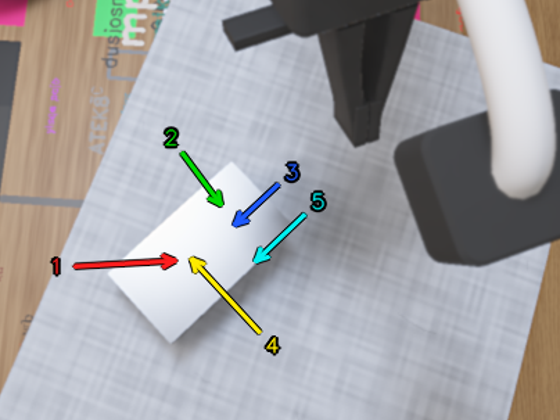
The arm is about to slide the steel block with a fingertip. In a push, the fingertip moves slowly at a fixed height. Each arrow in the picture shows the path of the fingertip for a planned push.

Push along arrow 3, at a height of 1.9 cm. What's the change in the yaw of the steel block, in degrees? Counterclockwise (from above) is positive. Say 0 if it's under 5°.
0
